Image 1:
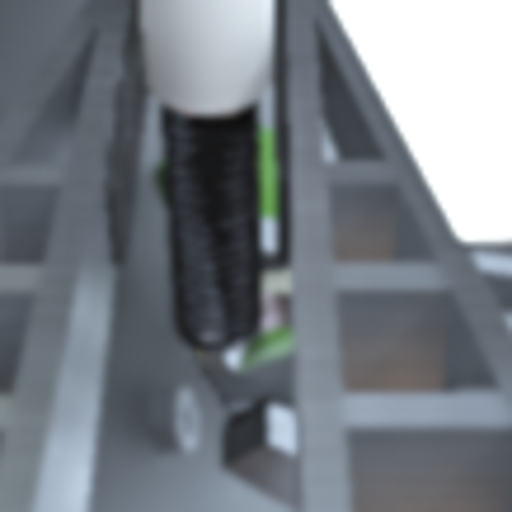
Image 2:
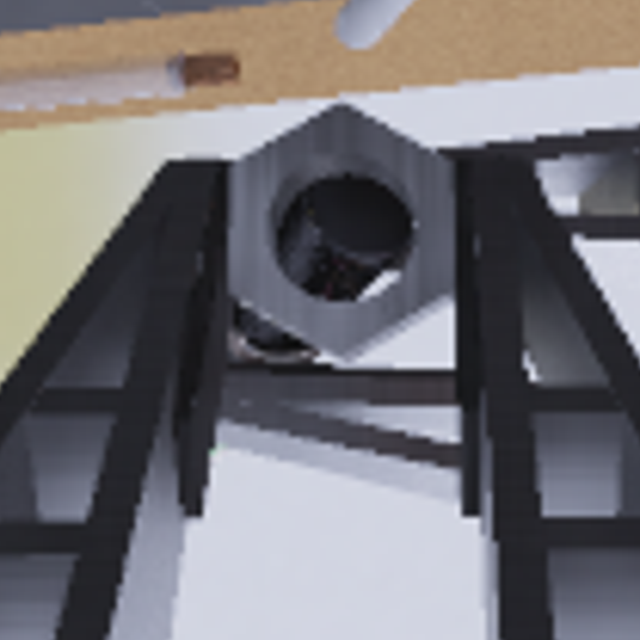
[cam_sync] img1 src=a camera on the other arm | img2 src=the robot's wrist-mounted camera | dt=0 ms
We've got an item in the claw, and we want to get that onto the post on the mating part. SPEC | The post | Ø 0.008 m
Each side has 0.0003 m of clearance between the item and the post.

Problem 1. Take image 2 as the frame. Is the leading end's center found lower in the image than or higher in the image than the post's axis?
Lower
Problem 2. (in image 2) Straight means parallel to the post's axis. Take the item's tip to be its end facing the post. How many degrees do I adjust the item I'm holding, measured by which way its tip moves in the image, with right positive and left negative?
-17°
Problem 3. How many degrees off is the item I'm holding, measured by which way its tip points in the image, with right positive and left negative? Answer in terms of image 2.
17°
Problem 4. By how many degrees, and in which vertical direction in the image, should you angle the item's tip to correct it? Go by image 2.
11° down
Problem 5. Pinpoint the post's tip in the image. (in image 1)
(218, 322)
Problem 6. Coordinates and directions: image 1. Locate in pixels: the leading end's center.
(269, 335)
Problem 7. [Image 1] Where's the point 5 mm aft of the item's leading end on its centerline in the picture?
(279, 360)
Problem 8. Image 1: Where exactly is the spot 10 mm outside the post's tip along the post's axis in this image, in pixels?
(222, 404)
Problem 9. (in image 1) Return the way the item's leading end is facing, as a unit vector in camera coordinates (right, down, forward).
[-0.19, -0.63, -0.75]
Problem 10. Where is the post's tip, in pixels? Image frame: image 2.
(366, 201)
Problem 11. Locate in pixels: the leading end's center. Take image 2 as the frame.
(346, 243)
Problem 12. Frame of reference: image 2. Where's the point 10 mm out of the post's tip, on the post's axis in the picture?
(412, 145)
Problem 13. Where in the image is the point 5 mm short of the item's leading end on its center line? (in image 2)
(343, 231)
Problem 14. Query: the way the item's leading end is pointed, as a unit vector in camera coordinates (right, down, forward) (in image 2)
[0.00, 0.17, 0.99]
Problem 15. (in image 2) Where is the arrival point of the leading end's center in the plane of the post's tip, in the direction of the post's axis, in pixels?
(330, 262)
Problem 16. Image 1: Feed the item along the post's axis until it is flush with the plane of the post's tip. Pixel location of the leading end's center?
(268, 301)
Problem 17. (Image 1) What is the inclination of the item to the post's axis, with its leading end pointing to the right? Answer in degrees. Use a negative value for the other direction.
-11
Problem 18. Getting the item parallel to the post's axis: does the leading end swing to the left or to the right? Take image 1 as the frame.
Right
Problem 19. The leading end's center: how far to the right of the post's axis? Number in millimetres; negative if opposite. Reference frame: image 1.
4.3
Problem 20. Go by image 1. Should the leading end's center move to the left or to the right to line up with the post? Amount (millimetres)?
Left, 4.3 mm
